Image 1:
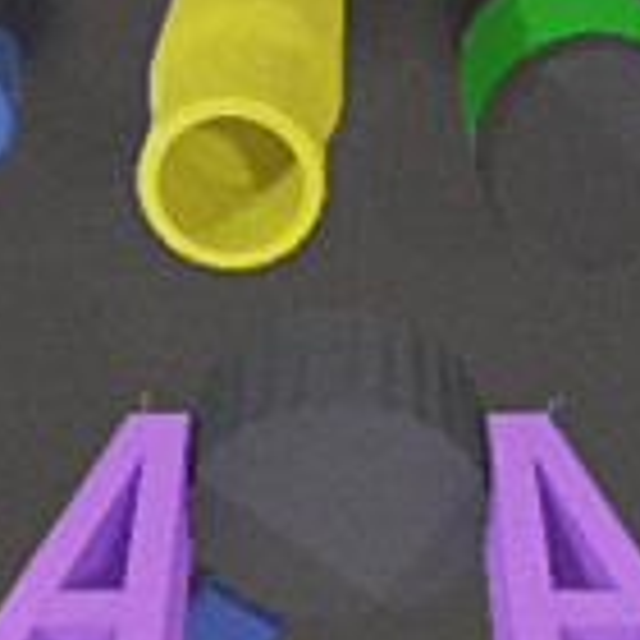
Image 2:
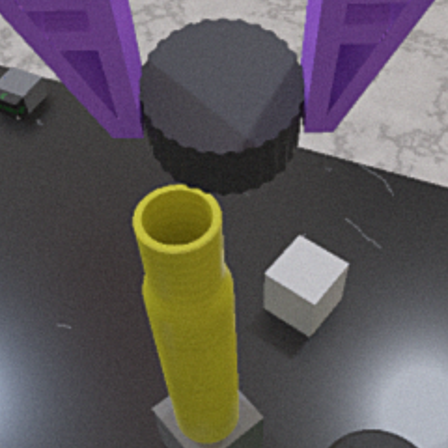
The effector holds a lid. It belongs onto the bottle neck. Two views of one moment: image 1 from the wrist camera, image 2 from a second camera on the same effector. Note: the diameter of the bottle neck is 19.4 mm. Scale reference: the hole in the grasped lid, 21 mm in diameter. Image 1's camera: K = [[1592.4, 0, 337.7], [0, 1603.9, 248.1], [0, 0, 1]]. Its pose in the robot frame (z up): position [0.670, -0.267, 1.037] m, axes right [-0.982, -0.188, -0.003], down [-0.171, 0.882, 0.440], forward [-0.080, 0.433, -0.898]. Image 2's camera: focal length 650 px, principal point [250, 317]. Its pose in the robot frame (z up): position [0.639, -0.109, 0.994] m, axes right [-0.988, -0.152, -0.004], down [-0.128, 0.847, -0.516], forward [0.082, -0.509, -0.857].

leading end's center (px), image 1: [338, 422]
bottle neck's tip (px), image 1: [230, 186]
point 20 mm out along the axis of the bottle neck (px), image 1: [217, 272]
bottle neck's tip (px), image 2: [177, 217]
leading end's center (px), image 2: [224, 129]
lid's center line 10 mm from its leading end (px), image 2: [222, 90]
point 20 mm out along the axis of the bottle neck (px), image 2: [166, 150]
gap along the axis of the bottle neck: 33 mm
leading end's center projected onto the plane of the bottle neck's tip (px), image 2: [230, 246]
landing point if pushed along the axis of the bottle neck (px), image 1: [339, 258]
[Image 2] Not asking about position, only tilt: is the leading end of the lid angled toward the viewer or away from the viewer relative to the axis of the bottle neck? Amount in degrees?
away, 11 degrees
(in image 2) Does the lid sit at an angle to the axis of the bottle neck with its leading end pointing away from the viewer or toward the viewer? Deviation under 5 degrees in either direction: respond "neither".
away
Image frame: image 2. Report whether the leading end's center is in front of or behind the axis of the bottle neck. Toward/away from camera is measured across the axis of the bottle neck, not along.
in front
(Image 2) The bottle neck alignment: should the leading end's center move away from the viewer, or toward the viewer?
away
